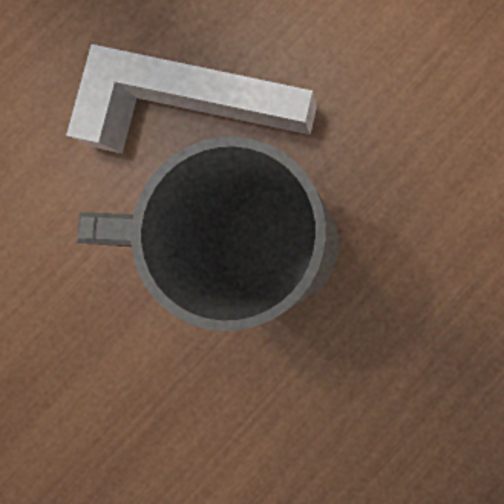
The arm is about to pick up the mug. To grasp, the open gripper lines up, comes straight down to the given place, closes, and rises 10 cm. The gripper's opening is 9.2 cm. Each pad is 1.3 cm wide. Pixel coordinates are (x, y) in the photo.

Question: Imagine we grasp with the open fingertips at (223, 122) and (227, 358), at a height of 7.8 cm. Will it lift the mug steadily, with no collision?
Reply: Yes.
